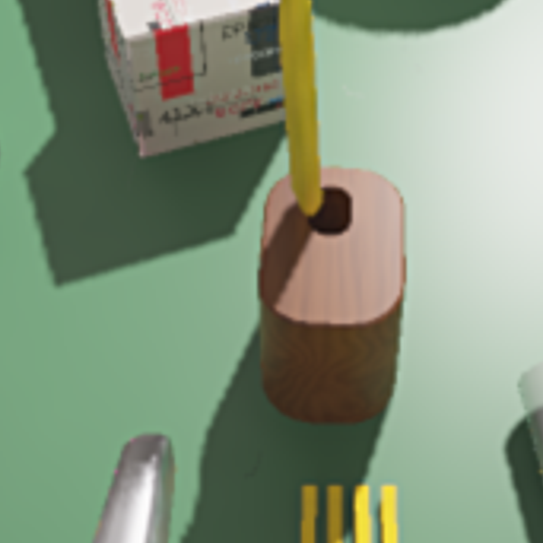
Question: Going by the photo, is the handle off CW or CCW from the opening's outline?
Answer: It's off 28° CCW.
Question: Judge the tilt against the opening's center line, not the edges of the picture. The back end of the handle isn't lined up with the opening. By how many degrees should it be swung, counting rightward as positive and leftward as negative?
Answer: +2°
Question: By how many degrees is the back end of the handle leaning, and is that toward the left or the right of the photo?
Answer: 2°, toward the left.
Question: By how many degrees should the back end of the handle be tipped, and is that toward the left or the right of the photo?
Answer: 2°, toward the right.
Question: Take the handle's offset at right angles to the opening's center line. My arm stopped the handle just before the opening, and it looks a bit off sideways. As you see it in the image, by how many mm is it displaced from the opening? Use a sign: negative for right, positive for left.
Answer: +5.0 mm
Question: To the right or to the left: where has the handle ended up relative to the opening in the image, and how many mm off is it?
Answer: To the left, 5.0 mm
